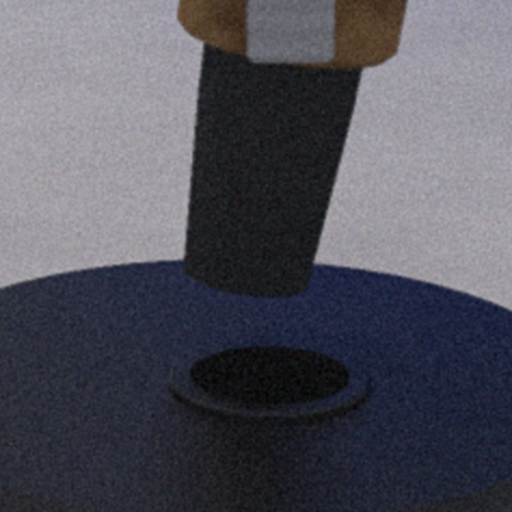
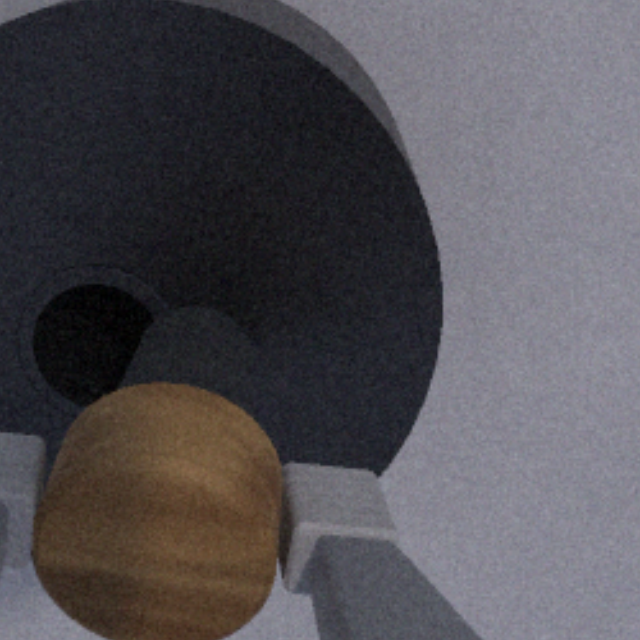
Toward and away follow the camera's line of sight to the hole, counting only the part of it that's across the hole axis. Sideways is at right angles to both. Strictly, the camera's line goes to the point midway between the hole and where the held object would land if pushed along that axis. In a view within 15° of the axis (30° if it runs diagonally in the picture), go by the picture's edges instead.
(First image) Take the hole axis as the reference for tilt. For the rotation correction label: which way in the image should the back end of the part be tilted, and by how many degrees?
Left, 8°
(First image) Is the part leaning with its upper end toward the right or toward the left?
Its upper end is leaning toward the right.
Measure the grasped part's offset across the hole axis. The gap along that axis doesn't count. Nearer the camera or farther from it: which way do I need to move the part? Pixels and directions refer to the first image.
Nearer the camera.
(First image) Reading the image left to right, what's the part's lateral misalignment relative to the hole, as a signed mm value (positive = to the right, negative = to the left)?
-3.0 mm
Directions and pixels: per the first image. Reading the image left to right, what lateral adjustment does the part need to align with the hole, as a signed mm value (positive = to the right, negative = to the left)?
+3.0 mm
